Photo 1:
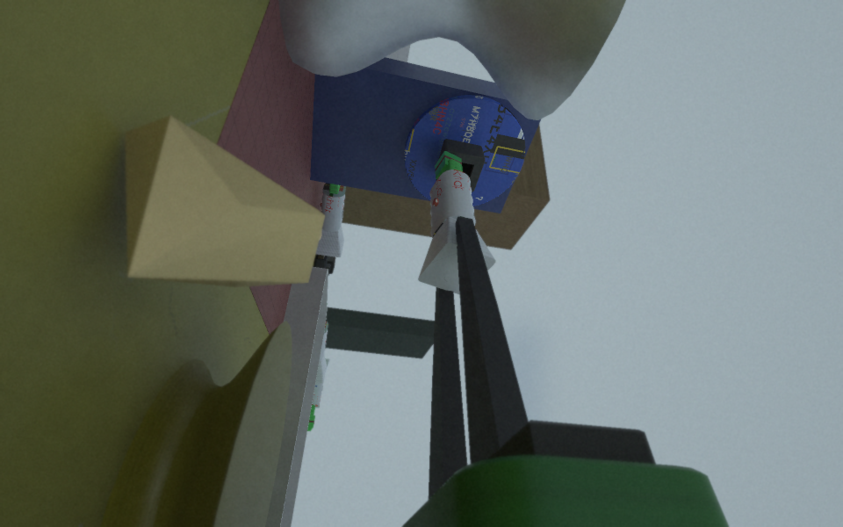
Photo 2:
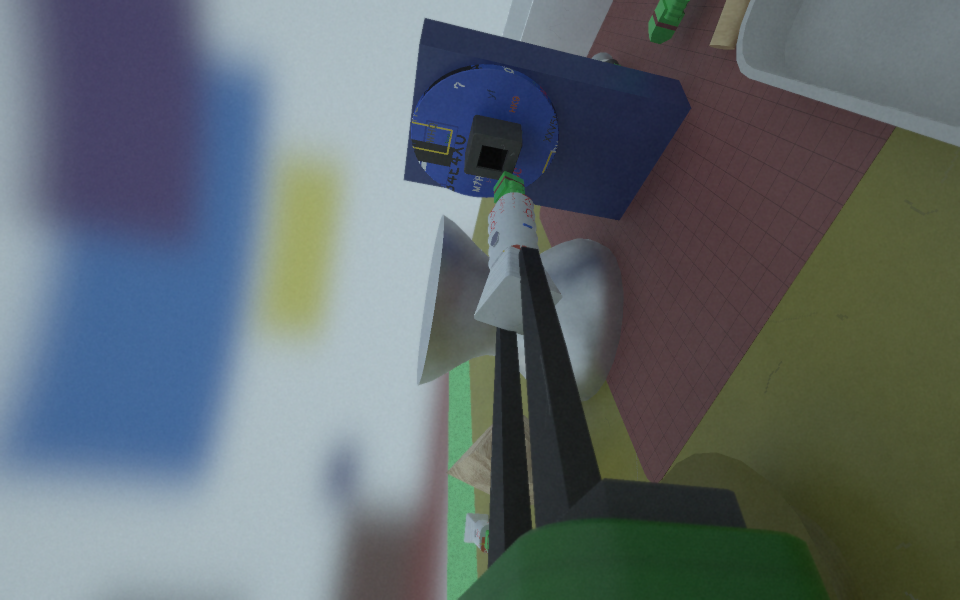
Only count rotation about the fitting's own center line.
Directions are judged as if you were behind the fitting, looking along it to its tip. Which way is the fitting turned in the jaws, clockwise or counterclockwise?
Clockwise

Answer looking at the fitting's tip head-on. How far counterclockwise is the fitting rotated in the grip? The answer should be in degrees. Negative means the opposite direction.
+15

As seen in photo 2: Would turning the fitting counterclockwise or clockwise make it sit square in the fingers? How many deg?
Counterclockwise, 15 degrees
